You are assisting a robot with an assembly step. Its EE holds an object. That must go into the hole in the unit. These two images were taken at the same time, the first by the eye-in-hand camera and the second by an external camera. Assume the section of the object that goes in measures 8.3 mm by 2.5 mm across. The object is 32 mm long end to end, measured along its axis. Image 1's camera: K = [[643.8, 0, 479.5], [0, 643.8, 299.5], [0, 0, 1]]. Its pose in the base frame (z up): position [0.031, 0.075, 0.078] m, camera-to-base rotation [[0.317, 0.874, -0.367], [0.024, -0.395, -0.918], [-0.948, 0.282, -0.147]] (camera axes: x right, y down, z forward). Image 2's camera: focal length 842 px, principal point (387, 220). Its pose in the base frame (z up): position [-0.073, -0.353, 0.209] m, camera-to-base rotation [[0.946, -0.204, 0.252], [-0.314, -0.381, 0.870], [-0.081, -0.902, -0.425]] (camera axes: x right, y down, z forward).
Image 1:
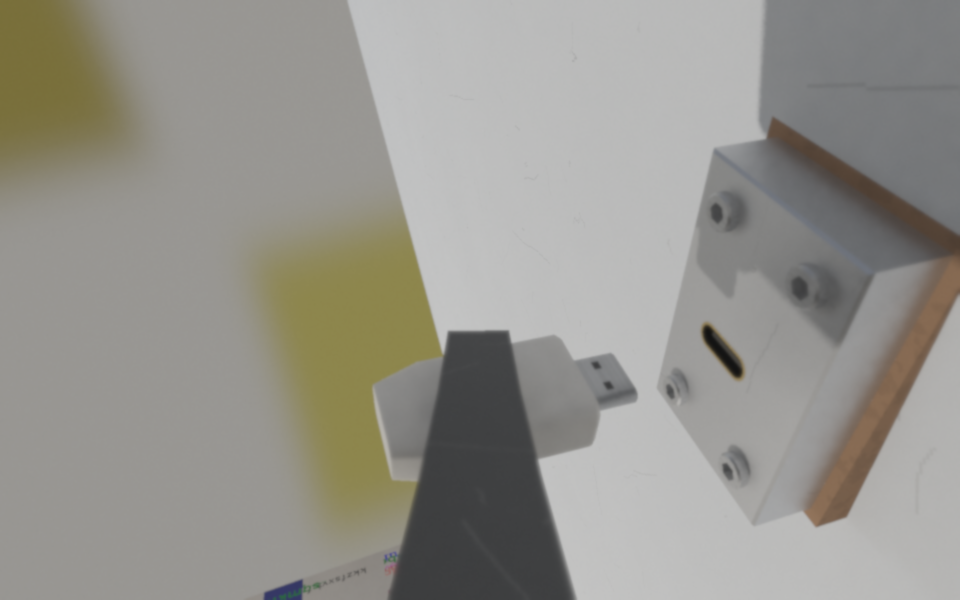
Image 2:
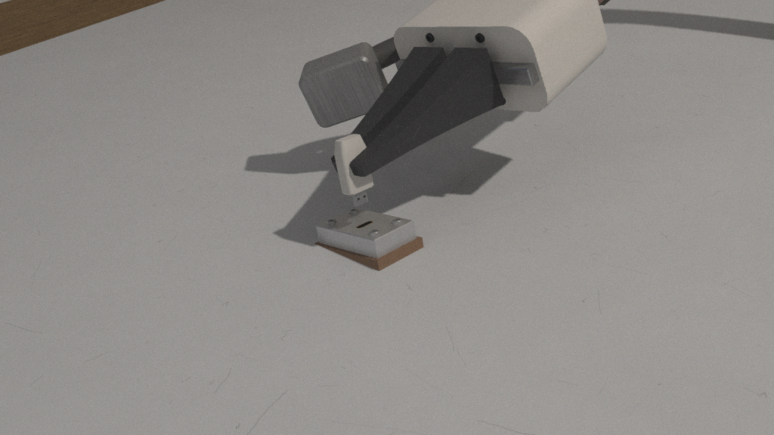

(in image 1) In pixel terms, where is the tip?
(623, 376)
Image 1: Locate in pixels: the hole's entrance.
(722, 350)
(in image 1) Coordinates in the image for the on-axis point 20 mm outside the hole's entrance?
(579, 386)
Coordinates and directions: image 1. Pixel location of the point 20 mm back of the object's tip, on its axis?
(478, 409)
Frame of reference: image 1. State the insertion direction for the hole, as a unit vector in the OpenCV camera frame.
[0.96, -0.20, 0.22]
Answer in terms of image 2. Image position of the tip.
(361, 204)
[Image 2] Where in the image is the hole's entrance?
(364, 224)
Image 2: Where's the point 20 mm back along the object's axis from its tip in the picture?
(352, 163)
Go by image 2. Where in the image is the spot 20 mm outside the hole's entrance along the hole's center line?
(357, 185)
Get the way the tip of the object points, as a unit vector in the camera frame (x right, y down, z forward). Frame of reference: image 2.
[0.18, 0.93, 0.32]
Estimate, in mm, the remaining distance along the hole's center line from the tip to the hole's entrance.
12.1 mm
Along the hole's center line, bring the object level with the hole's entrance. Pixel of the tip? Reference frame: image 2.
(365, 227)
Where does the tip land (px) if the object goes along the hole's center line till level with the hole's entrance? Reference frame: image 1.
(704, 356)
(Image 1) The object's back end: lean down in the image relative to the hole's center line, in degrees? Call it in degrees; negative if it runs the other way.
-1
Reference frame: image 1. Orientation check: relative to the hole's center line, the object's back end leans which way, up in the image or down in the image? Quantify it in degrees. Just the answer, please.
1° up
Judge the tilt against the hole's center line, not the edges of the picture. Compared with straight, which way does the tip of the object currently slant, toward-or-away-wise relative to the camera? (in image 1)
Away from the camera
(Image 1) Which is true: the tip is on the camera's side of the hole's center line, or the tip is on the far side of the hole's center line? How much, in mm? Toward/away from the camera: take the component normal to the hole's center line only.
4.5 mm to the far side
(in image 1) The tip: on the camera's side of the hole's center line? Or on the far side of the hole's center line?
far side
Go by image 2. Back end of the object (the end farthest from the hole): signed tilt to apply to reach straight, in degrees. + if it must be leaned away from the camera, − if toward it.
-2°
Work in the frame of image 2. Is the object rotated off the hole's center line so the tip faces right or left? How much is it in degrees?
1° right
